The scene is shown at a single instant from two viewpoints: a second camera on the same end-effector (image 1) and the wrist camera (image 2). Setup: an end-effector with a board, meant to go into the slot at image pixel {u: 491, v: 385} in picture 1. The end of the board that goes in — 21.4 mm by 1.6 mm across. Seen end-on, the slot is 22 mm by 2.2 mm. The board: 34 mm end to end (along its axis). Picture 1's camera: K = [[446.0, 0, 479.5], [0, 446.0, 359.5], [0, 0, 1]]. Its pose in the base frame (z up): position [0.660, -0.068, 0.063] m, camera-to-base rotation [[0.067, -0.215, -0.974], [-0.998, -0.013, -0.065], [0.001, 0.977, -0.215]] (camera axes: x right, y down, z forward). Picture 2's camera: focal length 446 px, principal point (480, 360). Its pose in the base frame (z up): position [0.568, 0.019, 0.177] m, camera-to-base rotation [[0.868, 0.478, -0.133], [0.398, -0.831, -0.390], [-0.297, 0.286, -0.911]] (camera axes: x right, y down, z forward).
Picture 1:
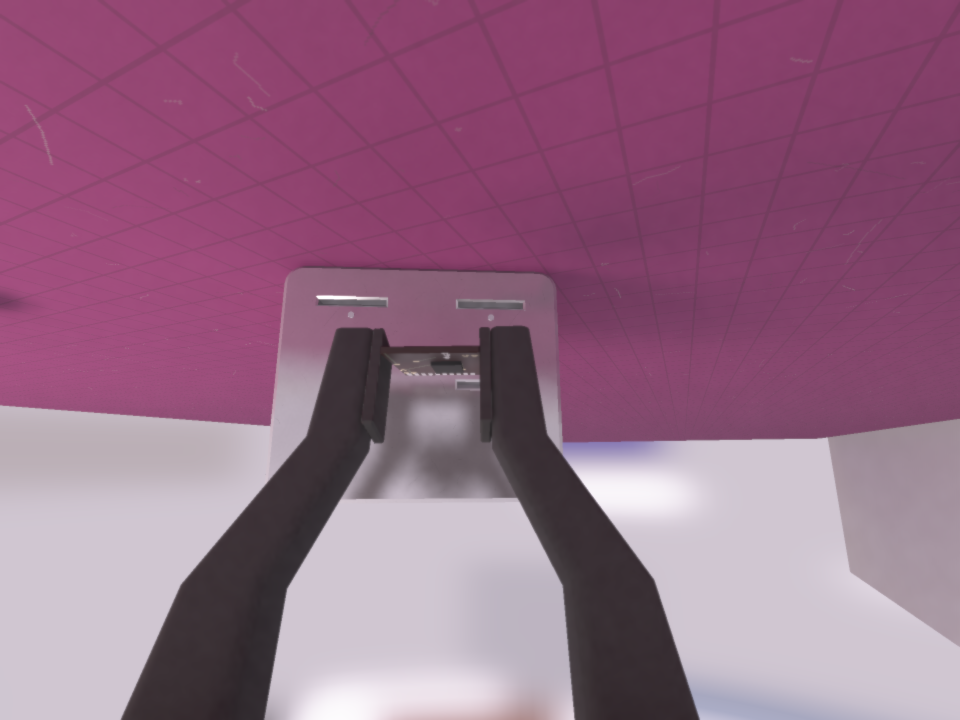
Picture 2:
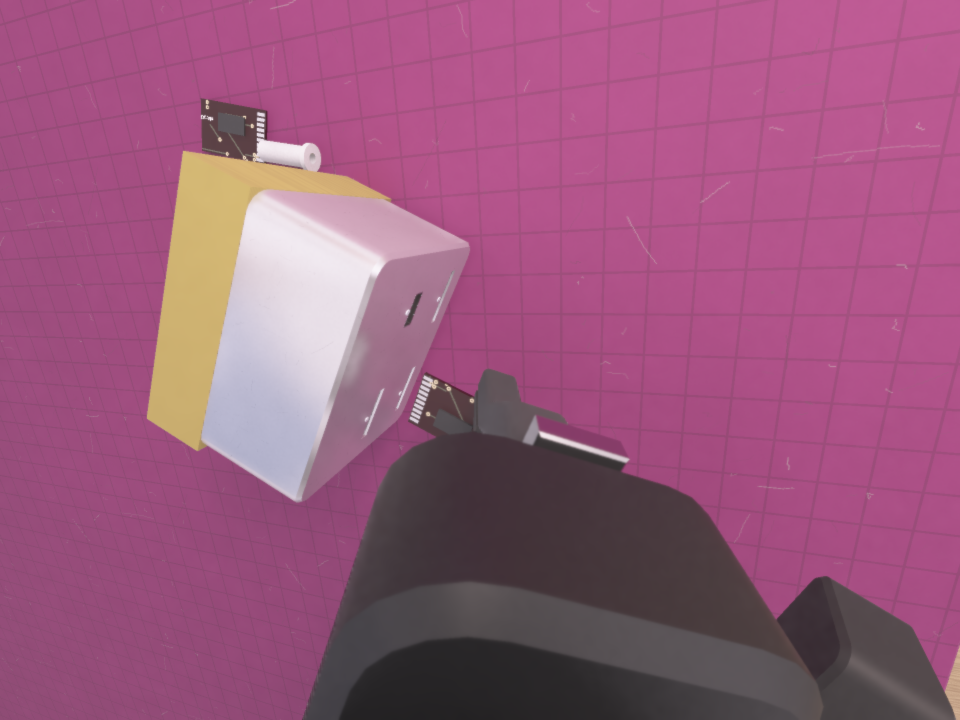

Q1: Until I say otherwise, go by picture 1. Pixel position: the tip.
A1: (442, 372)

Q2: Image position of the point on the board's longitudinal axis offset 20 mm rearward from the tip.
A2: (436, 360)

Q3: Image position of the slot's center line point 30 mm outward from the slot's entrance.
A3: (502, 366)

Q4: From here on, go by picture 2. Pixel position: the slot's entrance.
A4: (372, 414)

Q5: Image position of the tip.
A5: (416, 397)

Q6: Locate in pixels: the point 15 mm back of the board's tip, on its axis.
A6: (452, 415)

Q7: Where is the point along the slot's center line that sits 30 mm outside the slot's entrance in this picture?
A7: (440, 453)

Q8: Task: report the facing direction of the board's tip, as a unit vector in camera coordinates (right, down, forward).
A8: [-0.88, -0.43, 0.20]

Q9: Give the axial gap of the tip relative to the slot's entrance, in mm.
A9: 12.8

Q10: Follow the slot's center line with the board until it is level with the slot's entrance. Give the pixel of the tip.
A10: (387, 380)

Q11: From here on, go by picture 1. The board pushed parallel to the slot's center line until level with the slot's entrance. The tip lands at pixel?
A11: (443, 380)

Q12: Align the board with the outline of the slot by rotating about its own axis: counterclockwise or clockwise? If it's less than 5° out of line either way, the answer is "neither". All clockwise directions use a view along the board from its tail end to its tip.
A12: neither

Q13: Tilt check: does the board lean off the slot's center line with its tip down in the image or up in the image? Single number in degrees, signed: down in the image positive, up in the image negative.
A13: -2

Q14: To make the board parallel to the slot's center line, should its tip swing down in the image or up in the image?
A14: down

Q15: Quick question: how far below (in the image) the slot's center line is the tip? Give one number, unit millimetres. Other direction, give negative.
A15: -1.5

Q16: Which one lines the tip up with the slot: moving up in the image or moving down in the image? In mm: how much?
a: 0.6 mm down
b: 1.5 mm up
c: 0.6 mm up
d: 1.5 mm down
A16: d

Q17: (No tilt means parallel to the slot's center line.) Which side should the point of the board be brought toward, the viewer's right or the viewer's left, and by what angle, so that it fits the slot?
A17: The viewer's left, 4°

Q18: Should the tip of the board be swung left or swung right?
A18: It should be swung left.

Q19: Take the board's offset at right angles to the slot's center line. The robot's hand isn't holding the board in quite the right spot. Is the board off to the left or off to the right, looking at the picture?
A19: It's off to the left.

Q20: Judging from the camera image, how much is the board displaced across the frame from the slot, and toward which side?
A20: 15.3 mm toward the left

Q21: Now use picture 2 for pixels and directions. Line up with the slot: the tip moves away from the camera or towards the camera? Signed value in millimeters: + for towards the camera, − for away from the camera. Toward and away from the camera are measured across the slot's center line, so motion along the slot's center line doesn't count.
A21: -7.3

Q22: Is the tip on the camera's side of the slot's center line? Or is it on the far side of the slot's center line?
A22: camera's side
